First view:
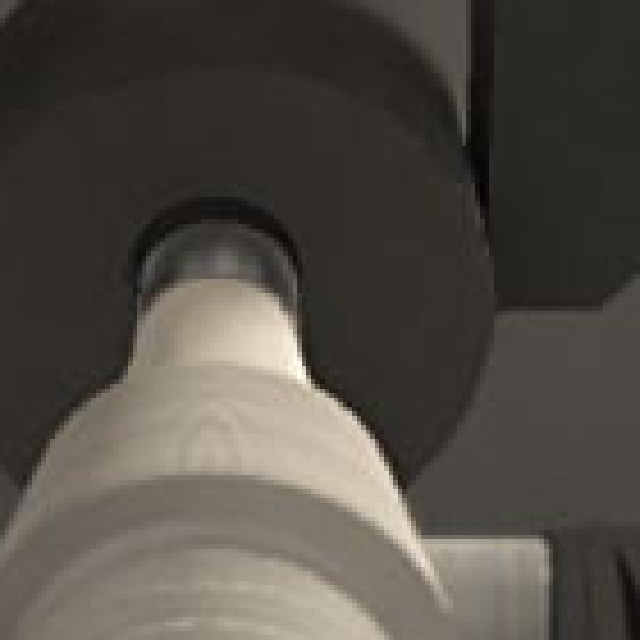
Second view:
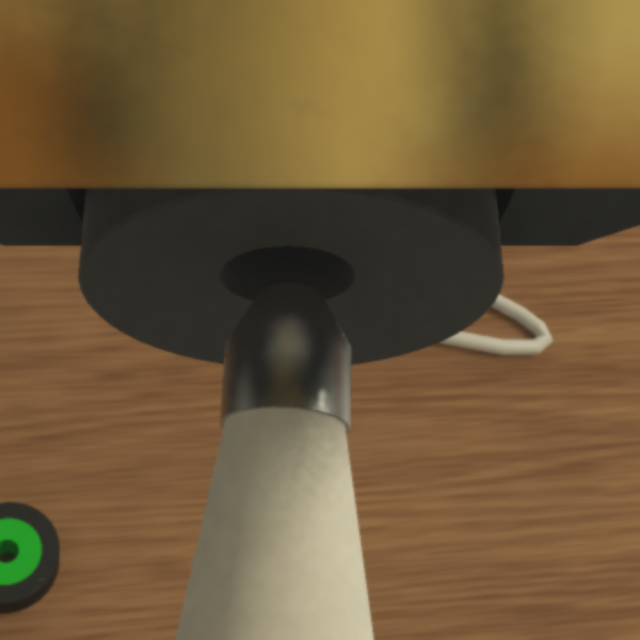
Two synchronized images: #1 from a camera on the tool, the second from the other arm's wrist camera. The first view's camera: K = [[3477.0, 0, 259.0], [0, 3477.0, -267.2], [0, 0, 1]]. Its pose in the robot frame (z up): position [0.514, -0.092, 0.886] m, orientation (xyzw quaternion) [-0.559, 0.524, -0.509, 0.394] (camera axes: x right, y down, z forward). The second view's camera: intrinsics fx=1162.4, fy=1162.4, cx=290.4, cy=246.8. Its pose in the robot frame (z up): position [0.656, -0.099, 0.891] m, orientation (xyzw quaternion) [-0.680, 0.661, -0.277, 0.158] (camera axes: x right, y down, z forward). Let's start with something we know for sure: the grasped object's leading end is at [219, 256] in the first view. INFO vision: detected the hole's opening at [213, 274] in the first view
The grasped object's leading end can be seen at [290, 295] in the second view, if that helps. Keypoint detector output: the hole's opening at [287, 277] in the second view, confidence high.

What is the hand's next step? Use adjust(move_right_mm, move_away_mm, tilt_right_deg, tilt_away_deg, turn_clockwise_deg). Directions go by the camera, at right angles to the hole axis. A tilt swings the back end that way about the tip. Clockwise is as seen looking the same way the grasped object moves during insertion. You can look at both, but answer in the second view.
adjust(-0.2, 2.6, 2, -1, 0)
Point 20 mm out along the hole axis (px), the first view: [224, 457]
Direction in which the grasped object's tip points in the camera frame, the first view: [0.00, -0.35, 0.94]
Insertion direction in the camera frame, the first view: [-0.04, -0.33, 0.94]
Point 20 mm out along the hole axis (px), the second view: [287, 548]
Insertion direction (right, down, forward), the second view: [0.00, -0.89, 0.46]
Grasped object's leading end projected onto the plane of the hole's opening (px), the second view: [290, 261]
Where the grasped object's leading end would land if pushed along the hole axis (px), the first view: [217, 233]

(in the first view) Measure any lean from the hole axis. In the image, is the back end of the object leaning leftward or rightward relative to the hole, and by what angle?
Leftward, 2°

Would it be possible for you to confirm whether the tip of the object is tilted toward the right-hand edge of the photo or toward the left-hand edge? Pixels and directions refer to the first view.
It is tilted toward the right-hand edge.
